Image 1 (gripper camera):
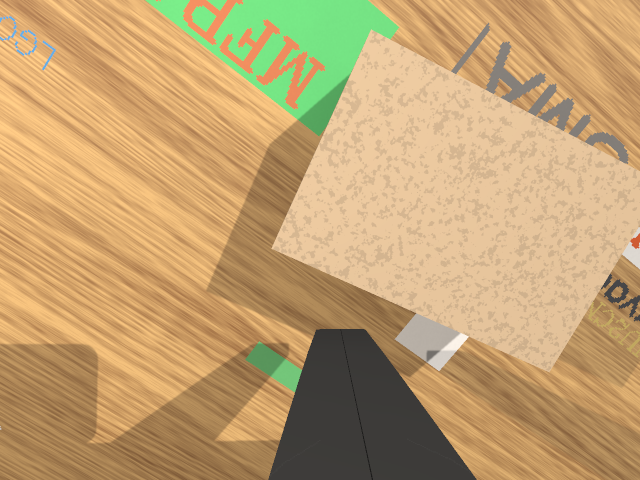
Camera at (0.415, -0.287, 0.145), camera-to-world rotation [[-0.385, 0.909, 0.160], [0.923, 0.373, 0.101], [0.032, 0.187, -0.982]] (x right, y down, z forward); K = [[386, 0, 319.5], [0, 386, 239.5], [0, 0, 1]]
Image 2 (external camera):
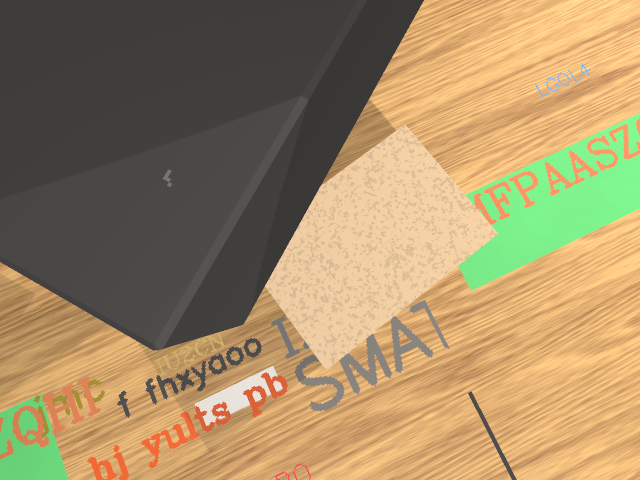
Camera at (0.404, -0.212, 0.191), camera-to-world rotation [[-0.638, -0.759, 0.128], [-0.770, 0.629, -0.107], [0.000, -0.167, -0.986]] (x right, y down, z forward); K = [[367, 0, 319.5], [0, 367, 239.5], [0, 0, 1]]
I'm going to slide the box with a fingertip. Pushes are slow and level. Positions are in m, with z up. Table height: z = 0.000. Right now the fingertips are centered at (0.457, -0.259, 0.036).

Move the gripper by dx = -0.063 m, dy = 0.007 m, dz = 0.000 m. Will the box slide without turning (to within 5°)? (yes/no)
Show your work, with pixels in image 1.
The push goes from (340, 334) to (452, 144).
In image 1, it goes mostly up.
The center of mass is at (440, 207). Projected to the push's height, it's at (456, 212).
The push's line passes left of the center of mass.
Pushing up, left of the center of mass, turns it clockwise.
Answer: no
